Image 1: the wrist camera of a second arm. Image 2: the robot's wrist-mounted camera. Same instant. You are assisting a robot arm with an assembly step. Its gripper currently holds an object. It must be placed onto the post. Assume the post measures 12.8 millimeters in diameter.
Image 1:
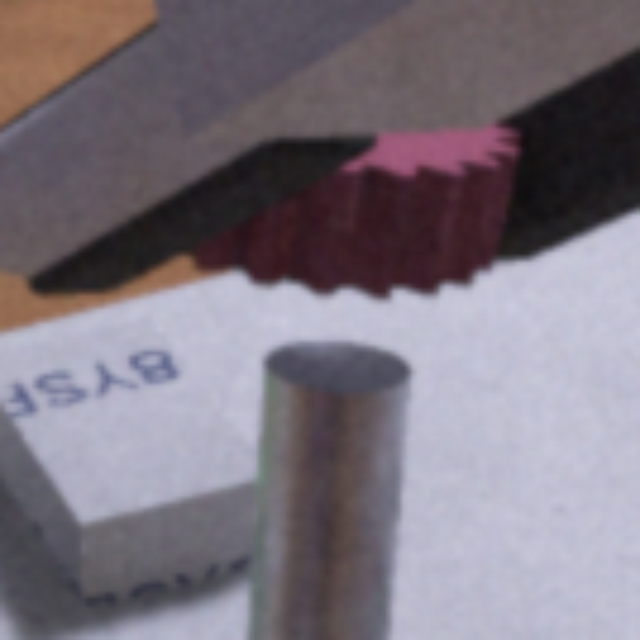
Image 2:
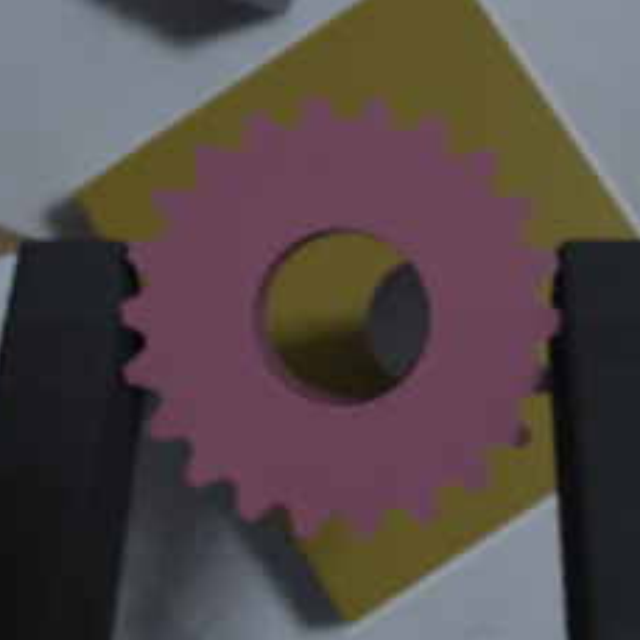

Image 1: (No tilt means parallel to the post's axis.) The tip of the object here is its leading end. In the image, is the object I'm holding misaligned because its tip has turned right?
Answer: No

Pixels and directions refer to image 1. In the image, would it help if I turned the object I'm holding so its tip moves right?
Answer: Yes

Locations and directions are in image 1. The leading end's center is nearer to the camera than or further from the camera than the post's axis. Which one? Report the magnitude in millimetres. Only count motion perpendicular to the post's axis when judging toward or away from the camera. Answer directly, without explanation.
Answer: Nearer, 3.8 mm

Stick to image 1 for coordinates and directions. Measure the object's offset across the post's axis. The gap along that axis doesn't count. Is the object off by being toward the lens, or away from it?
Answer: Toward the lens, 3.8 mm.
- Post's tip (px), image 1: (337, 365)
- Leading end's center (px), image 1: (288, 221)
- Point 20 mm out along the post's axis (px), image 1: (353, 145)
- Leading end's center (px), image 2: (347, 314)
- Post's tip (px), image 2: (434, 321)
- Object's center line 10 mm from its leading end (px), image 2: (342, 317)
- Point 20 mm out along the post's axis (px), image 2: (416, 310)
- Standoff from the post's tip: 14.1 mm
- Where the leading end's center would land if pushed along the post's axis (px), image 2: (367, 322)
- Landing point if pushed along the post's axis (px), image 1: (278, 377)
